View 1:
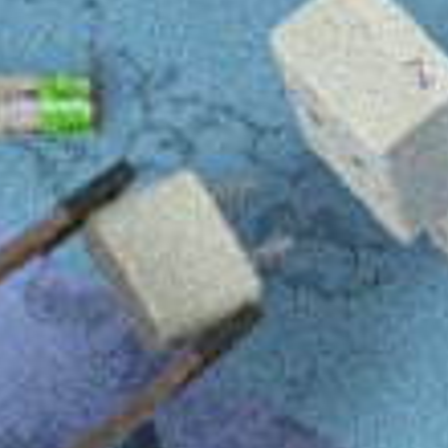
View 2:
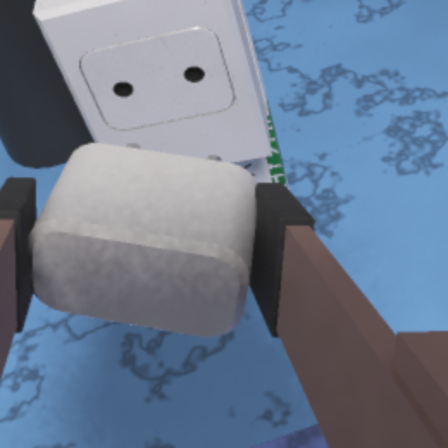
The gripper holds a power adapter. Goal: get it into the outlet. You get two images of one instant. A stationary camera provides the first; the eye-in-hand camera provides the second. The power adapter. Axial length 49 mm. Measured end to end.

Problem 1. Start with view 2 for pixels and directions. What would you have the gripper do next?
Tilt the power adapter's rear end 8.8° right and 16.3° away from the camera, pivoting on its tip. Turn it 19.1° counterclockwise, as seen from its rear end. Shift the power adapter 3.8 mm left. Then push it straight in.
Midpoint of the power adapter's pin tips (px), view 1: [272, 210]
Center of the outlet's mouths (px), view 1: [336, 140]
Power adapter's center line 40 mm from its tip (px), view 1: [150, 273]
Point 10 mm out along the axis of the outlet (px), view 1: [309, 162]
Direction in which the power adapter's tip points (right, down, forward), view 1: [0.76, -0.48, 0.44]
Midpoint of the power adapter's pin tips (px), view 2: [173, 155]
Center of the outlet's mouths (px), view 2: [158, 81]
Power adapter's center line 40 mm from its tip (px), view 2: [142, 255]
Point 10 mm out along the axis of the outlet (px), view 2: [157, 107]
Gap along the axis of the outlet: 26.7 mm
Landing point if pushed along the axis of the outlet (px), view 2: [173, 82]
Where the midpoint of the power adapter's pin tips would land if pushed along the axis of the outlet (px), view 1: [345, 151]
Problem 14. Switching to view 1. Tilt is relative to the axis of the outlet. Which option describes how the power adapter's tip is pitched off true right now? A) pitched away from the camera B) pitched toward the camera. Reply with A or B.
A
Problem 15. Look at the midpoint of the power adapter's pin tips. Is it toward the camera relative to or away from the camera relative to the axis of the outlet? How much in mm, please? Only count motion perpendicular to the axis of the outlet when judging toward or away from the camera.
Toward, 0.4 mm
